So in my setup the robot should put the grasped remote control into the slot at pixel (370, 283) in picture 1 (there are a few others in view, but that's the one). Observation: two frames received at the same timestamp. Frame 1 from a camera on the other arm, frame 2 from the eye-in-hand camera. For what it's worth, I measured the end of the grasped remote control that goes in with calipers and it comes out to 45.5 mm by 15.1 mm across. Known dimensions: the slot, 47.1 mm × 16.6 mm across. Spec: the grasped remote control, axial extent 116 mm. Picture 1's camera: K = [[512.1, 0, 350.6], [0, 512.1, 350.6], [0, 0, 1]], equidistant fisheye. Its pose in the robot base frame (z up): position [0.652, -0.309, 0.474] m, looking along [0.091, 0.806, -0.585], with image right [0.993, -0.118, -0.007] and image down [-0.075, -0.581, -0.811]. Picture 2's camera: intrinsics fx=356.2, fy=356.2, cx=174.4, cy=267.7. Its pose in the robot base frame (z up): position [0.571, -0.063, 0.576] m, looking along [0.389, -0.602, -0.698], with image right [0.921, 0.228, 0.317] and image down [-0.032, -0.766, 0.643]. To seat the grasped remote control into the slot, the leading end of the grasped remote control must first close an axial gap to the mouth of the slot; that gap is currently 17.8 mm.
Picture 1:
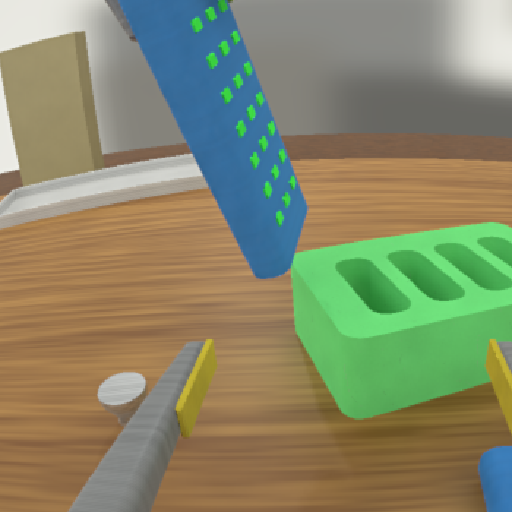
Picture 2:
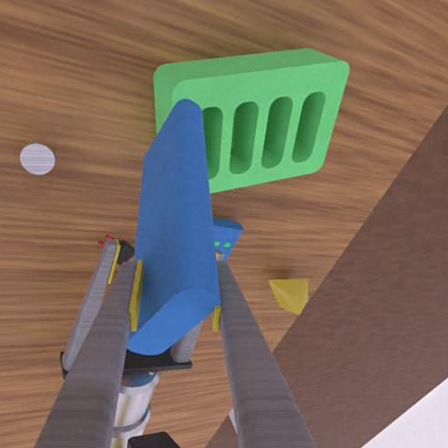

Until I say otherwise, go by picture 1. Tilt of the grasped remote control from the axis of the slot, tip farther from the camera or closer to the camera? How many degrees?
13° farther

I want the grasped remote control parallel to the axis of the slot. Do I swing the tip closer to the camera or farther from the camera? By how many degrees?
13° closer

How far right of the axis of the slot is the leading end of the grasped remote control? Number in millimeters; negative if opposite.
-33.8

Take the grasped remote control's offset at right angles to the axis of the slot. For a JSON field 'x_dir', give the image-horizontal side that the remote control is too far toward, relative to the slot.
left

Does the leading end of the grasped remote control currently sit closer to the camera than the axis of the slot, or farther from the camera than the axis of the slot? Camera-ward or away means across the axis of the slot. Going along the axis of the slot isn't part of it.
farther

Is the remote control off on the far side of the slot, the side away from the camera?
Yes

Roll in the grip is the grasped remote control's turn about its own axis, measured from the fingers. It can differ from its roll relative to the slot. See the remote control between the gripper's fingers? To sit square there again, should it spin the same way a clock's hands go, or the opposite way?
It should spin the opposite way to a clock's hands, by 30°.

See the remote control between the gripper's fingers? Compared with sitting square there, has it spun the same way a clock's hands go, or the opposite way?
It has spun the same way as a clock's hands, by 30°.

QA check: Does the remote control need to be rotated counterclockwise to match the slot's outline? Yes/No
Yes
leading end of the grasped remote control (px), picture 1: x=282, y=238
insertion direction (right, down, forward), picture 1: [0.01, 0.81, 0.59]
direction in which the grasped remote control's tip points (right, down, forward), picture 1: [0.25, 0.62, 0.74]
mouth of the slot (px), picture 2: x=208, y=146
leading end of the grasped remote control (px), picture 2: x=171, y=138
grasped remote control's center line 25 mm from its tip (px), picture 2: x=170, y=165
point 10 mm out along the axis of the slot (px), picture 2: x=215, y=152
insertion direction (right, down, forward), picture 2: [-0.32, -0.64, 0.70]
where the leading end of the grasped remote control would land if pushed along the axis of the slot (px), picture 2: x=161, y=126
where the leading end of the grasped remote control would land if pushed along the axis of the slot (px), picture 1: x=285, y=279

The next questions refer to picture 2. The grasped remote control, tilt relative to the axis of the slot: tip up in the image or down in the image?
up

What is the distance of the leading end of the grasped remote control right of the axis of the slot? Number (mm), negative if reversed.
-30.4

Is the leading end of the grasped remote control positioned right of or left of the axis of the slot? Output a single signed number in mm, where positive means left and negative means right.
30.4
